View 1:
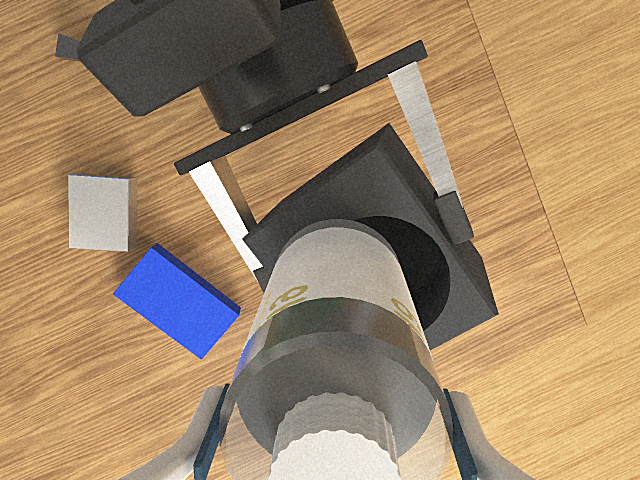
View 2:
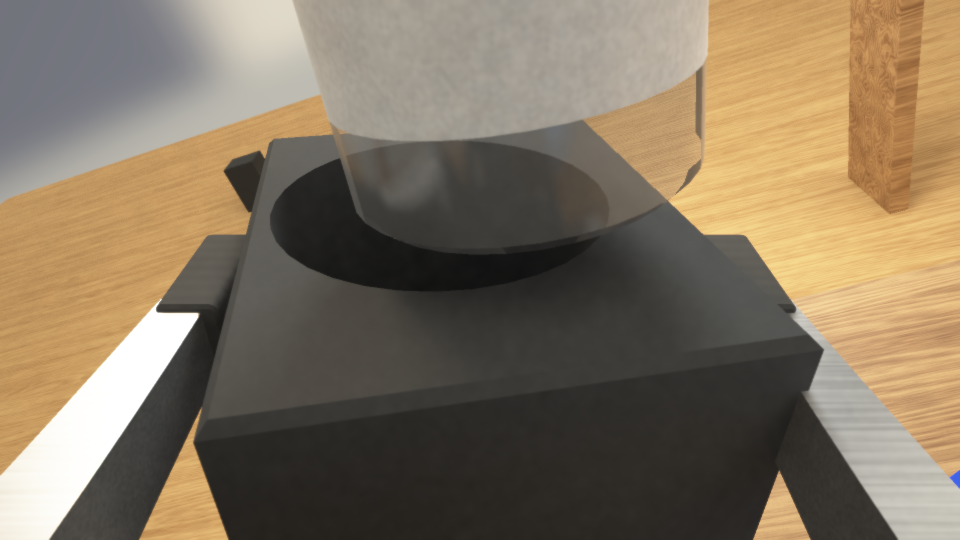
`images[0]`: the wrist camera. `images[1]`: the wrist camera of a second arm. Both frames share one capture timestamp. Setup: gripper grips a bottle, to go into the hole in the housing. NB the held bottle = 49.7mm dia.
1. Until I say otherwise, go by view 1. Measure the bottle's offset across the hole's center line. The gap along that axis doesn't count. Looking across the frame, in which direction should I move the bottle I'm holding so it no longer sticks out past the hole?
To the right.
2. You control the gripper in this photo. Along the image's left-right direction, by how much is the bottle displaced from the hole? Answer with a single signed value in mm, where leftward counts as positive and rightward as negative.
+17 mm
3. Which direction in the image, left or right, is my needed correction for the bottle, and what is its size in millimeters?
Right, 17 mm
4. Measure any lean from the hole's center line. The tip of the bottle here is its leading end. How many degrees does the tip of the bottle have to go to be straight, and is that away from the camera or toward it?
5°, toward the camera
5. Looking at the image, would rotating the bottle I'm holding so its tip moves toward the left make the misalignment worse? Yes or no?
Yes
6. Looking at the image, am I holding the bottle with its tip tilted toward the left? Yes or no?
Yes
